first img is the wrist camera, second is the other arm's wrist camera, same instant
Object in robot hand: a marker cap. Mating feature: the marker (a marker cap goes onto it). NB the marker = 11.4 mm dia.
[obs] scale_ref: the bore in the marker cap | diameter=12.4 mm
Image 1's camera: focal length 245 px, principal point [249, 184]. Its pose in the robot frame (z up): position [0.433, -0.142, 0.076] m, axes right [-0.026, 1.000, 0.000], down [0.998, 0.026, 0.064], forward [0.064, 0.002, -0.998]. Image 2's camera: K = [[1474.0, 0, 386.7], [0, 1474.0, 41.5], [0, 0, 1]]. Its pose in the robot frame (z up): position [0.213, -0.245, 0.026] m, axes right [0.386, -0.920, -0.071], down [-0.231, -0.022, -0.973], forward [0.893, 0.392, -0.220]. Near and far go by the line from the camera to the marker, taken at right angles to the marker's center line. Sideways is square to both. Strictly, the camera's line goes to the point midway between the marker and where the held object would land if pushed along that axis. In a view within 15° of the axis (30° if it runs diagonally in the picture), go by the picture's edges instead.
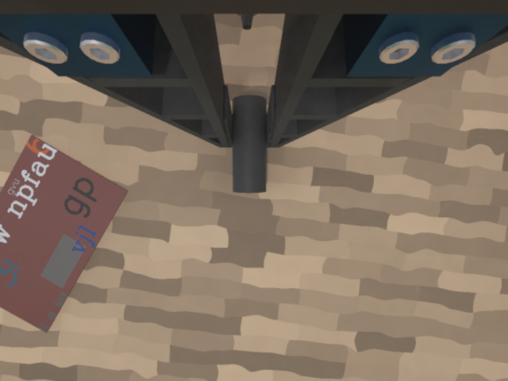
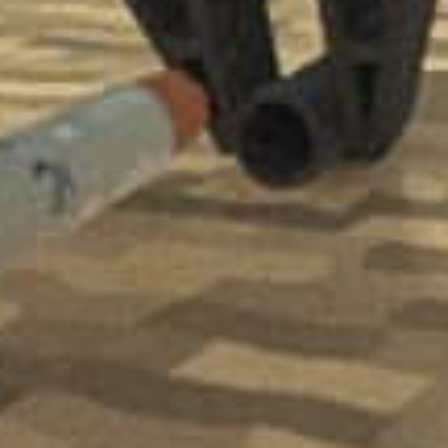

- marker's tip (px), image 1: [247, 27]
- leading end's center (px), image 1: [249, 99]
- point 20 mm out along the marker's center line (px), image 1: [247, 80]
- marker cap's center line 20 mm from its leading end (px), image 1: [249, 144]
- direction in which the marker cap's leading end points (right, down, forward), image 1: [0.00, -1.00, -0.06]
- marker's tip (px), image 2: [197, 94]
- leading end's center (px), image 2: [275, 141]
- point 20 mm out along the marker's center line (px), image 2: [262, 58]
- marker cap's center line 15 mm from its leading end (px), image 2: [316, 114]
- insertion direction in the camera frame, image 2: [-0.36, 0.23, -0.90]
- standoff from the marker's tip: 23.7 mm
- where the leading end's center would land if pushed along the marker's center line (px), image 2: [201, 191]
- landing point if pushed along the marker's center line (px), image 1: [249, 45]

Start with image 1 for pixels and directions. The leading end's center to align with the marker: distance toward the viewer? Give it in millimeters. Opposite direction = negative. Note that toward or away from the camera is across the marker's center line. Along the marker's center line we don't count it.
+13.8

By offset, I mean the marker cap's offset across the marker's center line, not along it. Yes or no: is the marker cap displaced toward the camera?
No

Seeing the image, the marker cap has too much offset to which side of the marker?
The right

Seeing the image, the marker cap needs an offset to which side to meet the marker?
The left
